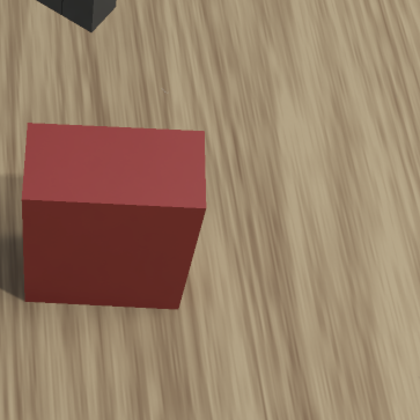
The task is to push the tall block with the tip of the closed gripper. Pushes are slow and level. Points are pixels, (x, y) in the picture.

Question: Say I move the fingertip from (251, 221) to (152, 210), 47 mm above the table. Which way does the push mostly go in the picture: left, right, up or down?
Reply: left

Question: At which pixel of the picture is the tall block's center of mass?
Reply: (108, 222)

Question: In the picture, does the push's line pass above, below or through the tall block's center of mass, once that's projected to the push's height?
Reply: Through it

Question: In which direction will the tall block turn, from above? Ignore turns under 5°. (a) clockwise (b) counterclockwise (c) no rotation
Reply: c
